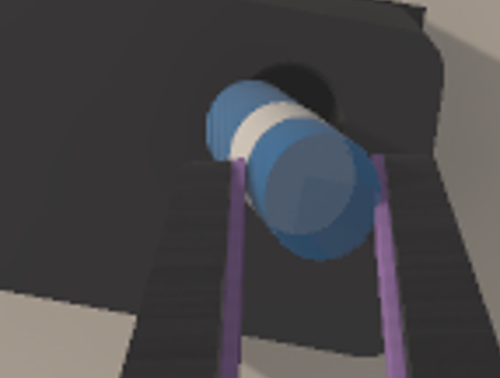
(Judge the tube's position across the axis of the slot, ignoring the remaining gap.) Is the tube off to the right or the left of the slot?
It's off to the left.
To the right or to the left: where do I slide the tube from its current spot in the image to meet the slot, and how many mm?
To the right, 5 mm
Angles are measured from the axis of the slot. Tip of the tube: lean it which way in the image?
Right
